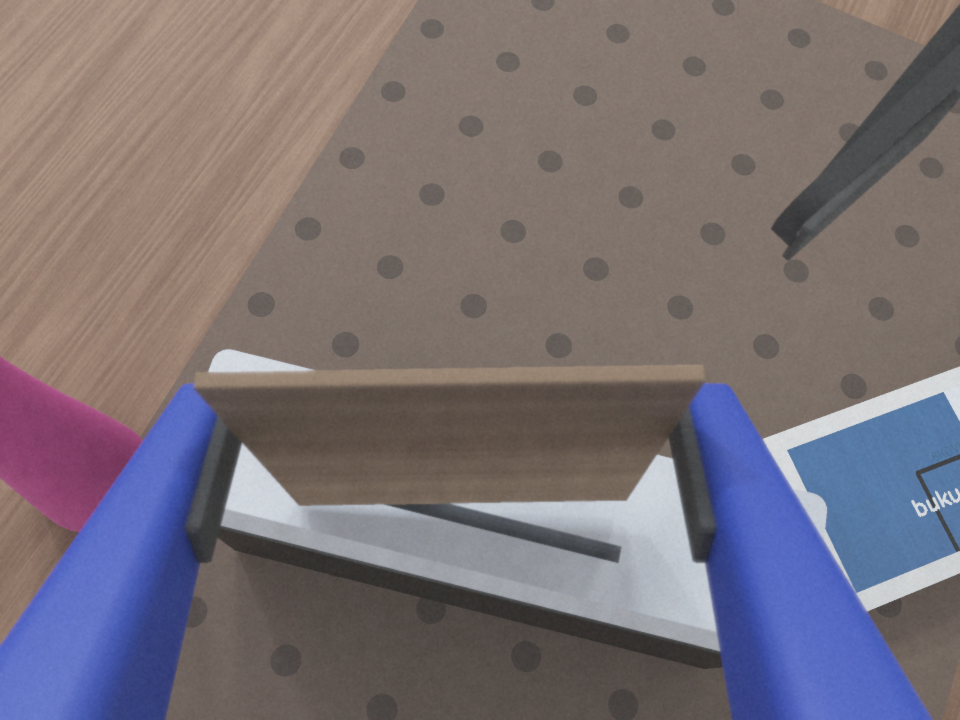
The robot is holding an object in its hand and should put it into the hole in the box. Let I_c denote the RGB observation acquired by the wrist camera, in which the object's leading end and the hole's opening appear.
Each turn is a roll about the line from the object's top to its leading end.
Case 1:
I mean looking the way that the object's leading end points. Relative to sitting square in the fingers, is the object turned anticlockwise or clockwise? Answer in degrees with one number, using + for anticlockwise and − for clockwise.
1
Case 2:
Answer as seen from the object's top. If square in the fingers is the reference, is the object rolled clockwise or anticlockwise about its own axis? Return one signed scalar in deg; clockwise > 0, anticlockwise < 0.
-1
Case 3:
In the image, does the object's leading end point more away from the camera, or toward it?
away
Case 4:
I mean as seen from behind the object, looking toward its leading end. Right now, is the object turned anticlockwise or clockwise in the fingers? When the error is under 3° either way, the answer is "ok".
ok
